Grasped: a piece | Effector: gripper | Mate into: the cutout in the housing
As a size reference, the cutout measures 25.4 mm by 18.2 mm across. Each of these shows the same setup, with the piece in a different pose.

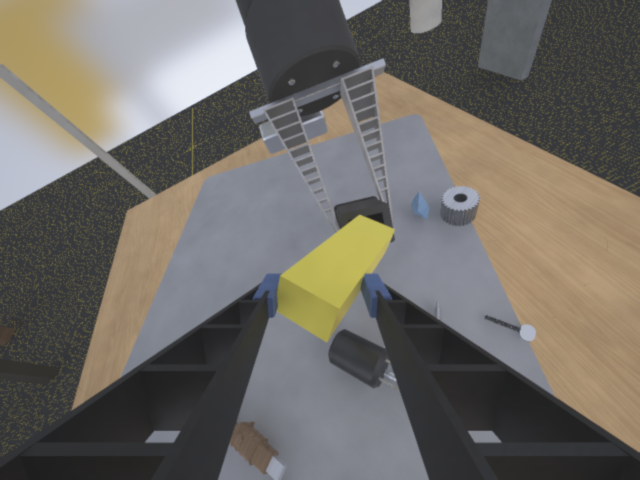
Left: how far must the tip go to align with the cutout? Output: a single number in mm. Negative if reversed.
0.1

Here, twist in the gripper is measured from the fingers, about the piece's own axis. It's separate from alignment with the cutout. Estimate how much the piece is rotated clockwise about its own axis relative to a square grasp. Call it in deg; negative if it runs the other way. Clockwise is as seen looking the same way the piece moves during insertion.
15

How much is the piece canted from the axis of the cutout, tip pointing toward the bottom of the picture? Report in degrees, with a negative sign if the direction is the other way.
-7

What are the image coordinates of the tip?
(372, 233)

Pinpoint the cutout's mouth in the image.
(367, 228)

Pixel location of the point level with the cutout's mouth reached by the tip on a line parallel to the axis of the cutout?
(367, 228)

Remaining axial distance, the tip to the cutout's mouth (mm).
Unclear at this size: roughly 6 to 26 mm. A closer look would settle it.

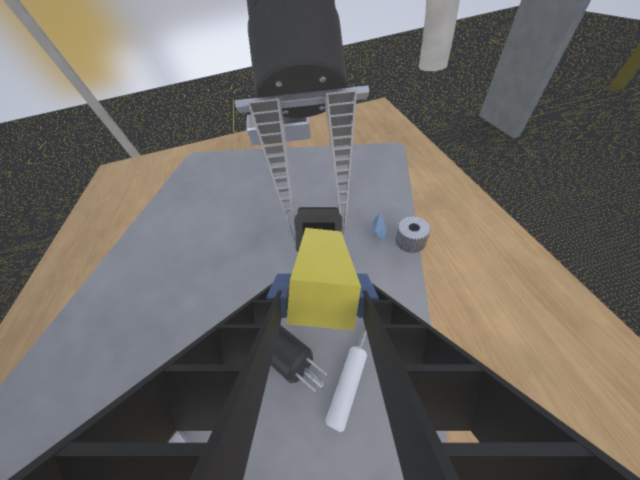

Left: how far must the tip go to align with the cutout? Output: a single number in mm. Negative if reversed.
2.1

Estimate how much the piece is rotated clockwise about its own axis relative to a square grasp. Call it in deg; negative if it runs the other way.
6

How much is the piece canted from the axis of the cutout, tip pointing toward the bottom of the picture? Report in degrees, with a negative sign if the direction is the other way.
-1

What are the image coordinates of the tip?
(322, 242)

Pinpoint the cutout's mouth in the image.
(318, 234)

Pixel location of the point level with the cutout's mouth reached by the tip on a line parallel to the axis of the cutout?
(321, 235)

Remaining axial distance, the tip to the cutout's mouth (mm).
Unclear from nearly end-on: roughly 9 to 29 mm. A look from the side would settle it.

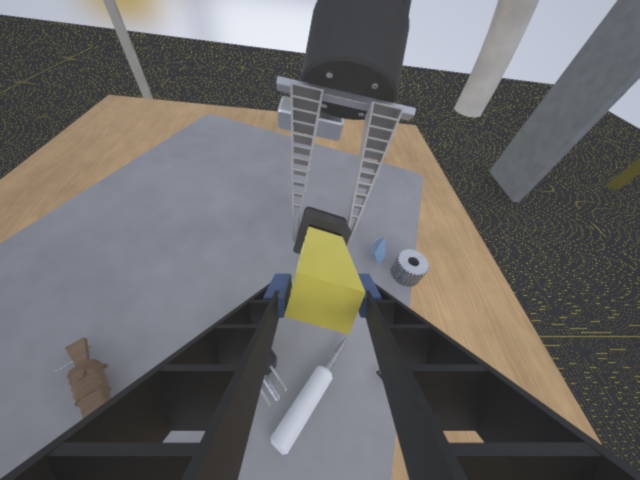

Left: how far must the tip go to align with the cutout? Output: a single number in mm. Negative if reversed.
-0.1

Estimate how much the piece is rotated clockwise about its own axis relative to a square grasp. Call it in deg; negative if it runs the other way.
18

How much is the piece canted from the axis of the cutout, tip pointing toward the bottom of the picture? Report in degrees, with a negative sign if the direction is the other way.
0

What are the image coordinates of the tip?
(321, 243)

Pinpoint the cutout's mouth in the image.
(321, 240)

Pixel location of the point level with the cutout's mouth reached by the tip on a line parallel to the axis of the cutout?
(321, 240)

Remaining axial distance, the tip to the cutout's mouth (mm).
Unclear from nearly end-on: roughly 0 to 15 mm. A look from the side would settle it.
